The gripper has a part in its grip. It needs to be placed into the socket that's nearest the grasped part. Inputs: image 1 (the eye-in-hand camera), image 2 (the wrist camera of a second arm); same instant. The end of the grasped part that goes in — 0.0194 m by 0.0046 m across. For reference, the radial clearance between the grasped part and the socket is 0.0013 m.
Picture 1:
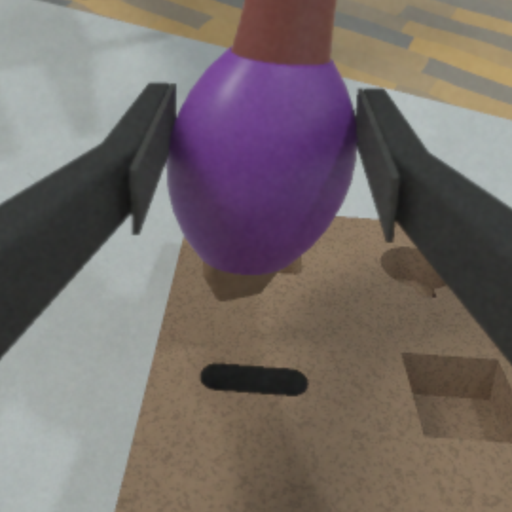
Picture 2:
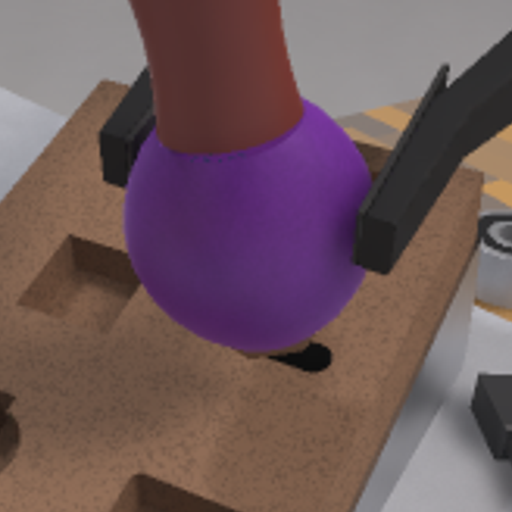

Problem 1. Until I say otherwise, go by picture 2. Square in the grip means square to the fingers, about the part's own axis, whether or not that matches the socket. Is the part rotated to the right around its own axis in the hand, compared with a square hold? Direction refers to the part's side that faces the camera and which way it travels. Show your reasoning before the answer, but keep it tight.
Across its tip, its midline runs from (245, 354) to (305, 344)
Square in the fingers, that would run from (247, 342) to (303, 357)
So it's rolled about 31° to the right
Final answer: yes
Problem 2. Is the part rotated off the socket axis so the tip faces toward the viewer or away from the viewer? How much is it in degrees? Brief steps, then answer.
If it were straight, the part would be seen about 39° from end-on
It's seen about 40° from end-on
Its rear end leans 40 - 39 = 1° away from the viewer, so its tip points toward the viewer
Final answer: toward, 1 deg
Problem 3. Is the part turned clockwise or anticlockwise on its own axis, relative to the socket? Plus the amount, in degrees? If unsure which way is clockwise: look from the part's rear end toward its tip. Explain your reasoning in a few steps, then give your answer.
Across its tip, its midline runs from (245, 354) to (305, 344)
Matched to the socket, that would run from (247, 342) to (303, 357)
So it's rolled about 31° anticlockwise
Final answer: anticlockwise, 31 deg
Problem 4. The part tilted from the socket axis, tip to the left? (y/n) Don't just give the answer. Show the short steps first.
Tip at (275, 349)
50 mm back along its center line: (232, 136)
If it were straight, that would be at (264, 135)
The difference has a component of 31.7 px to the left
At about 6.87 px/mm, that's 31.7 / 6.87 = 4.6 mm
Its rear end leans asin(4.6 / 50) = 5° that way, so its tip points to the right
Final answer: no
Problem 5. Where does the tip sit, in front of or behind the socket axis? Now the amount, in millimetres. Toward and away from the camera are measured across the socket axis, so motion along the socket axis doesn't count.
in front, 10.8 mm
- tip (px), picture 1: (239, 294)
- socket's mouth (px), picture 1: (254, 379)
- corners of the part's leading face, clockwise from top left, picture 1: (213, 295), (257, 286), (263, 293), (219, 302)
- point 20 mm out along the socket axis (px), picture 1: (262, 292)
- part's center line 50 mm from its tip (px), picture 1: (279, 69)
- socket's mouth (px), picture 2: (277, 345)
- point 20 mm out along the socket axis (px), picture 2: (273, 274)
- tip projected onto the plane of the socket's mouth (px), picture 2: (277, 390)
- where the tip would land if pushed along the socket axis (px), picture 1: (235, 342)
